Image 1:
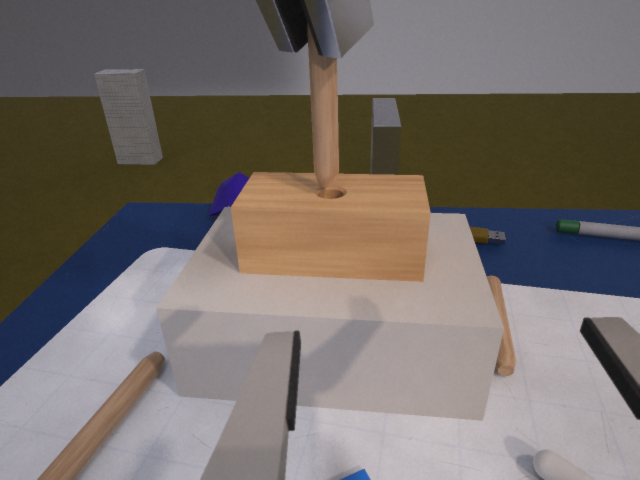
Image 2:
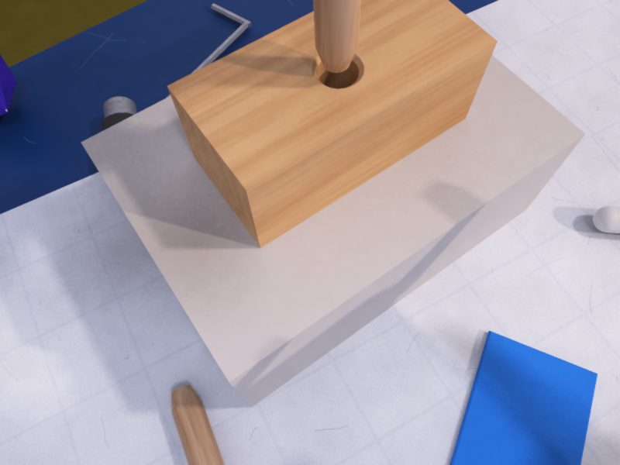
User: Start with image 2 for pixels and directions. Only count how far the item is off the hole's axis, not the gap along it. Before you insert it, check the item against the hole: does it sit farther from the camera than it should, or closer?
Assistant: Closer

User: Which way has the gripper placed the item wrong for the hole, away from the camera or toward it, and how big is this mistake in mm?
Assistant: Toward the camera, 1.8 mm.

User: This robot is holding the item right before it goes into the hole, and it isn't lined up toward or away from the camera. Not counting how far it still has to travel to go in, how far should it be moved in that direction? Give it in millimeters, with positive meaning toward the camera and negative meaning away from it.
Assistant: -1.8 mm
